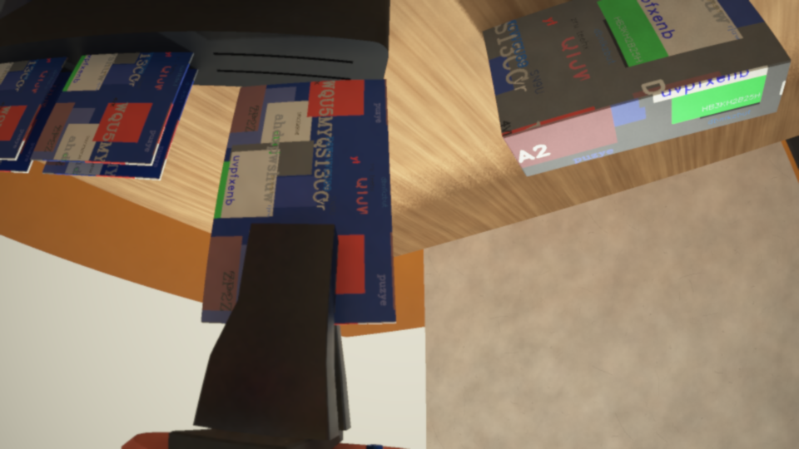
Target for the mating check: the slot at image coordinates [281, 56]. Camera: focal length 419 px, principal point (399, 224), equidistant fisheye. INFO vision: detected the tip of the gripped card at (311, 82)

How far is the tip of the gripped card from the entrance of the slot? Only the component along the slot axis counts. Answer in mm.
11.4 mm

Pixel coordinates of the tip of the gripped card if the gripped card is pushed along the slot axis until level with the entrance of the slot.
(315, 61)

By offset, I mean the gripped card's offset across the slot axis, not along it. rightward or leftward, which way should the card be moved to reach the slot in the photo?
leftward

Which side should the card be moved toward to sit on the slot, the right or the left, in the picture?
left

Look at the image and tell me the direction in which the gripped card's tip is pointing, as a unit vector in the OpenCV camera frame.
[-0.04, -0.90, 0.43]

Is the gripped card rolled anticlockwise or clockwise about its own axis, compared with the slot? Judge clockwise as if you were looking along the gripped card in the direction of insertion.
anticlockwise

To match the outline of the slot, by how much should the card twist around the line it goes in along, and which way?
Clockwise, 9°.

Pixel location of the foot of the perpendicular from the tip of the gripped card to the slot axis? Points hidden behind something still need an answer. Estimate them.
(276, 77)

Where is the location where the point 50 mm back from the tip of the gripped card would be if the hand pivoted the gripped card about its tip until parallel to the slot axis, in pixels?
(292, 204)

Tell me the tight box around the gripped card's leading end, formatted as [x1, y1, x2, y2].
[243, 78, 382, 88]

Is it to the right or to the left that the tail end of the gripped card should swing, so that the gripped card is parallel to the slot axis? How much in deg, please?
left, 2°
